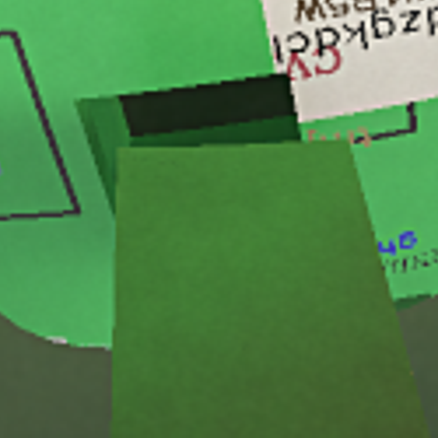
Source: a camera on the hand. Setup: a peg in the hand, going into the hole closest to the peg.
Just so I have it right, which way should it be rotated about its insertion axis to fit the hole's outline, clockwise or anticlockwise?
Anticlockwise

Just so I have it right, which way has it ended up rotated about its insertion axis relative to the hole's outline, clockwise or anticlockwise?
Clockwise

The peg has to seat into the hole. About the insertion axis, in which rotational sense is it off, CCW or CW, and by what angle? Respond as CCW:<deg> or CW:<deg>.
CW:11

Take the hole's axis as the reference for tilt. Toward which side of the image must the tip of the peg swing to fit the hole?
Right

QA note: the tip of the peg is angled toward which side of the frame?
Left

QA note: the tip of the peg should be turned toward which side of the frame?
Right

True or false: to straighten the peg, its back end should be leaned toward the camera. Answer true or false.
false

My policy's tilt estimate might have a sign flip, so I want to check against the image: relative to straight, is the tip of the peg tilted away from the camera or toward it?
The tip is tilted away from the camera.

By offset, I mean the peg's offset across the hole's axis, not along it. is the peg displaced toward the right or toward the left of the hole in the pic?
toward the right
